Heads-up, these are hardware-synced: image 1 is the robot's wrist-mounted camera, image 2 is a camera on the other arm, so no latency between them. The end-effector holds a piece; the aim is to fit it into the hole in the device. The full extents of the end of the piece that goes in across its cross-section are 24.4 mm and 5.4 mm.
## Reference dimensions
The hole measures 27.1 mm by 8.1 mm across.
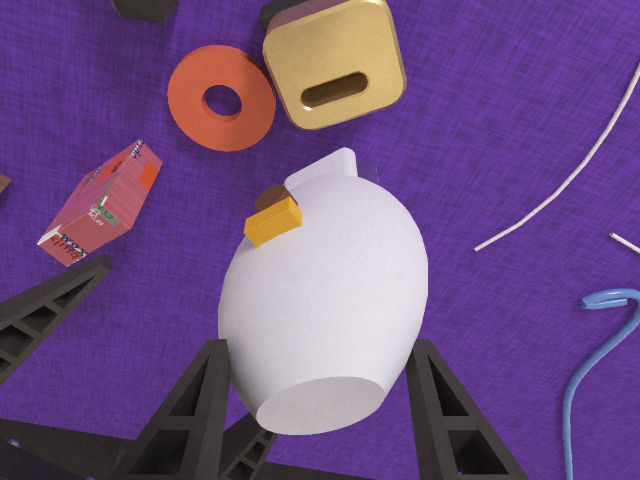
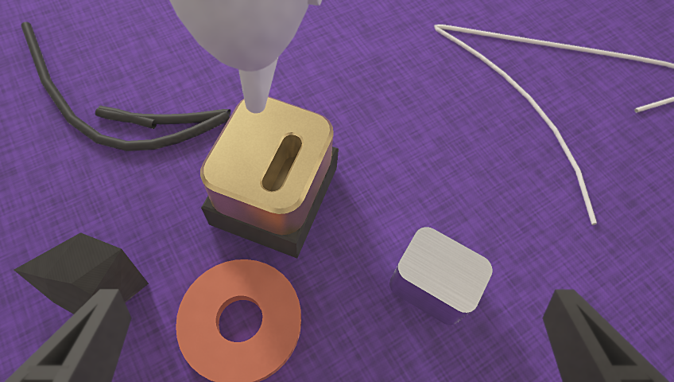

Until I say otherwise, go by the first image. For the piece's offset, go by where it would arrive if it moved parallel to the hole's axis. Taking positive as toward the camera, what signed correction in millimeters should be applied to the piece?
+1.4 mm

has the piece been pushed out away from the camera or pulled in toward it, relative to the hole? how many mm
pushed out away from the camera, 1.4 mm

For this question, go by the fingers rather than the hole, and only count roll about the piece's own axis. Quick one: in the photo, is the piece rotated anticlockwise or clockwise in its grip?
It's rotated anticlockwise in its grip.

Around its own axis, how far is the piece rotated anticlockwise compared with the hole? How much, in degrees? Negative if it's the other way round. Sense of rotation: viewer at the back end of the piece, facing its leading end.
13

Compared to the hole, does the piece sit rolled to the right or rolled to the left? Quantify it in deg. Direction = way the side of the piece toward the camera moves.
Left, 13 degrees
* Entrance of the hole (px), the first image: (333, 91)
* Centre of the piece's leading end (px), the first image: (318, 168)
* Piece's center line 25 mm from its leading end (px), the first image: (318, 218)
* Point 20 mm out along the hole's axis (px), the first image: (335, 113)
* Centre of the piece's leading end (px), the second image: (263, 80)
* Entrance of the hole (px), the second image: (282, 161)
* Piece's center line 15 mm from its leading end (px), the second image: (258, 42)
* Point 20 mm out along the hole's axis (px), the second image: (279, 132)
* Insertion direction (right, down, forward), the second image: [-0.05, 0.45, 0.89]
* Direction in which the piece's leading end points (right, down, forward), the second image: [-0.05, 0.45, 0.89]
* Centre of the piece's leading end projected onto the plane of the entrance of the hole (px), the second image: (275, 173)
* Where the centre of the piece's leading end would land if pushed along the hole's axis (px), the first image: (318, 95)
